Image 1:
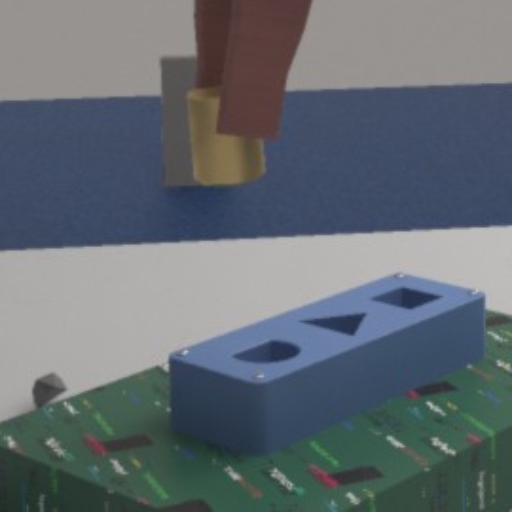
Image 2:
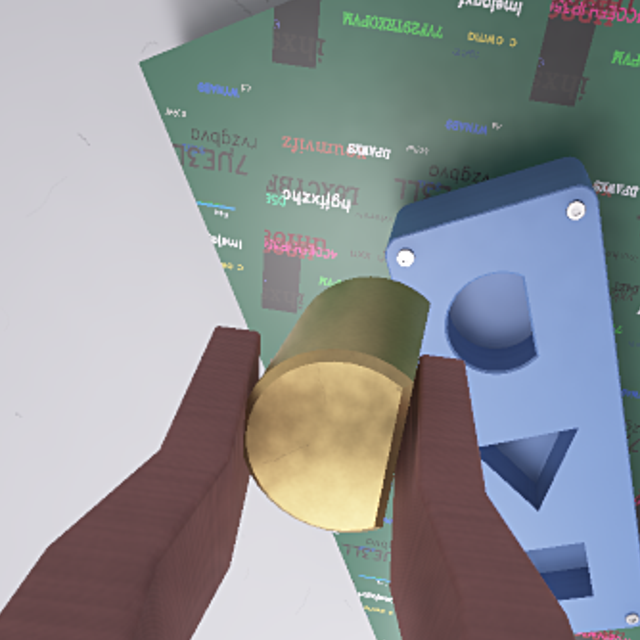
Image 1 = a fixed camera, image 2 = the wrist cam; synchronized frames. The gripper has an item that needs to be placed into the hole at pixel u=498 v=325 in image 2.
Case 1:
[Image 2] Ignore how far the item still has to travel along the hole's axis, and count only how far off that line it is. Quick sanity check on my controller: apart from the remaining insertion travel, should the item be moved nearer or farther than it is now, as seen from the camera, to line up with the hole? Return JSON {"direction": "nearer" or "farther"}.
{"direction": "farther"}

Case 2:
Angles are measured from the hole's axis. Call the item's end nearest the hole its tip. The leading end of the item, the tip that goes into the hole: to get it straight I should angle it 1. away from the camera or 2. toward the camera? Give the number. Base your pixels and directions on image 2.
2

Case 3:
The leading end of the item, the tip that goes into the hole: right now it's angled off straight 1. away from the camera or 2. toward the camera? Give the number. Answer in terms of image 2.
1

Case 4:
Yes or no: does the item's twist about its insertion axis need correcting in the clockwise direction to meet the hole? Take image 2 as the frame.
No

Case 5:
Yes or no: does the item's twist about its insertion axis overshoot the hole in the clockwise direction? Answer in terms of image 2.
Yes

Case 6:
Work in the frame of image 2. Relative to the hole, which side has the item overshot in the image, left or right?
Left

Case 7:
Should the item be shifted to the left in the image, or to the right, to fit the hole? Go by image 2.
It should be shifted to the right.

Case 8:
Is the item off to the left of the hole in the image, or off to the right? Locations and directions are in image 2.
It's off to the left.
